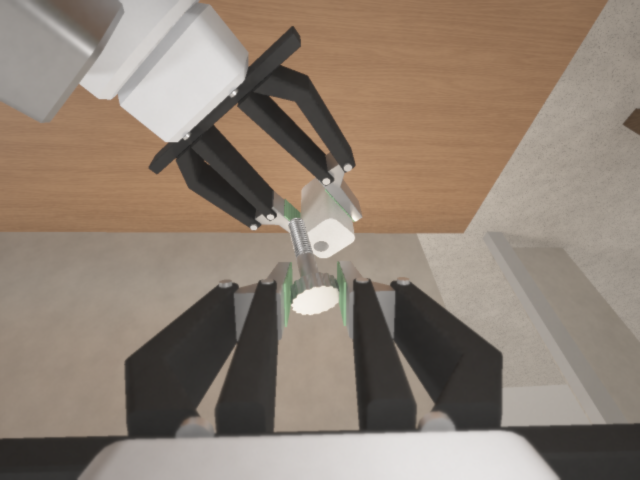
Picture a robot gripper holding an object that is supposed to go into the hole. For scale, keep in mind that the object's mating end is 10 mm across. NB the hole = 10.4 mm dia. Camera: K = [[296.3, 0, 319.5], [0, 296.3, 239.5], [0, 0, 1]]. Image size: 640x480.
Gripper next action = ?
Swing the object's tail end 12 degrees to the left and 3 degrees nearer to the camera, pivoting on its tip. Move the object 0.0158 m to the right and 0.0271 m further from the camera. Then slide it straight in.
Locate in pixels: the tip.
(296, 223)
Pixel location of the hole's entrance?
(321, 246)
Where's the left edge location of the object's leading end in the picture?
(288, 224)
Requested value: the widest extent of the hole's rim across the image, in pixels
15 px
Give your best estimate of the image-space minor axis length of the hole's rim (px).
11 px
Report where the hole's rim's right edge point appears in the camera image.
(328, 246)
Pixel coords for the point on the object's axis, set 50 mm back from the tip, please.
(315, 295)
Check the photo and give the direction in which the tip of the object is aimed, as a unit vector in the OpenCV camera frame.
[-0.23, -0.72, 0.66]
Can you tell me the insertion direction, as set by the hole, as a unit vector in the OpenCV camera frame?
[-0.02, -0.70, 0.72]
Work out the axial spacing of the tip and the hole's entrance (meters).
0.0080 m
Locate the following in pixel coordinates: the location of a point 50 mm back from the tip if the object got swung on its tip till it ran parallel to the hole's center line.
(292, 294)
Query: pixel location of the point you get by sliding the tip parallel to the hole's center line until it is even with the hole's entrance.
(296, 214)
